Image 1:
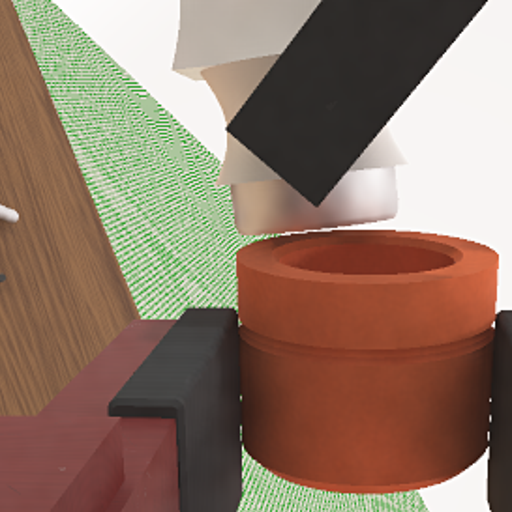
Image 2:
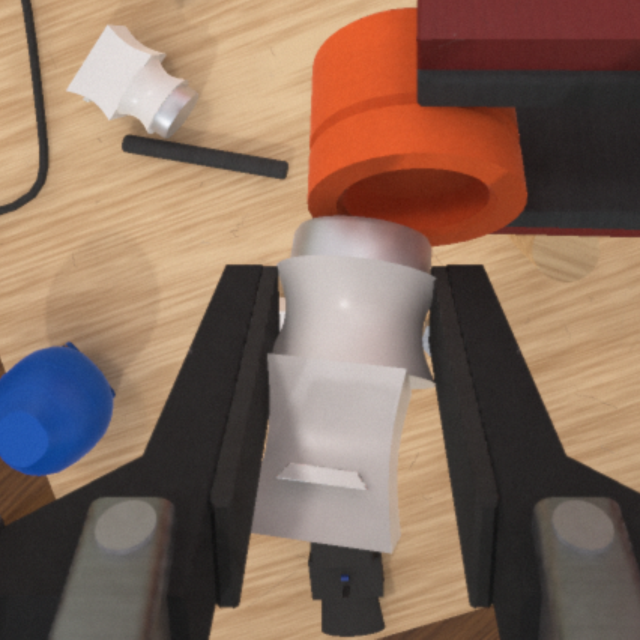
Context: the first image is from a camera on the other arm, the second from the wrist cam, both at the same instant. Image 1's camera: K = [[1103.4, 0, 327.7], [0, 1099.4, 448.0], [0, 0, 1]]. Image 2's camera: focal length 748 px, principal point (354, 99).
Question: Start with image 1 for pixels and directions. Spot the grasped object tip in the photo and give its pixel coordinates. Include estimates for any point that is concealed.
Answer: (317, 225)
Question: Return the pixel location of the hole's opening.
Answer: (367, 253)
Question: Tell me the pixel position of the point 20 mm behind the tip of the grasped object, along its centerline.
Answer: (298, 49)
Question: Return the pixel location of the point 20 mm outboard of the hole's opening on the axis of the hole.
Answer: (369, 66)
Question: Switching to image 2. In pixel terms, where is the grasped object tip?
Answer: (363, 236)
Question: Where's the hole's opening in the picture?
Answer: (416, 205)
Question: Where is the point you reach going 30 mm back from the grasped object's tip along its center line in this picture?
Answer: (336, 472)
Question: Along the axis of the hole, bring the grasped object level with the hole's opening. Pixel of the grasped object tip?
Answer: (363, 225)
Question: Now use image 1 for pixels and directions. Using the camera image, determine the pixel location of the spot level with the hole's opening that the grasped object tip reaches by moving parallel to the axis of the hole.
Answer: (317, 240)
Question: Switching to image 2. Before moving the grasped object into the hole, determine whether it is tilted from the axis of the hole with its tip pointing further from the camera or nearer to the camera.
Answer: nearer
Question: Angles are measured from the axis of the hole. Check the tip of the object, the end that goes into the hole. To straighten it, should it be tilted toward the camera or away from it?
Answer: Away from it
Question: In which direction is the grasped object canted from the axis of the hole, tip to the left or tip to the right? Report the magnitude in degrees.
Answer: right, 7°
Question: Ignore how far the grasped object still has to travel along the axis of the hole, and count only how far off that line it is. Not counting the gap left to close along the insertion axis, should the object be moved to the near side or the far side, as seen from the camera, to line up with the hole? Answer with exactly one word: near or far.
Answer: near
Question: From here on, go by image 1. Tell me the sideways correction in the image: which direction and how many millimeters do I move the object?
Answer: Right, 5.7 mm
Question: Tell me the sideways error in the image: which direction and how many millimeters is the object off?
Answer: Left, 5.7 mm
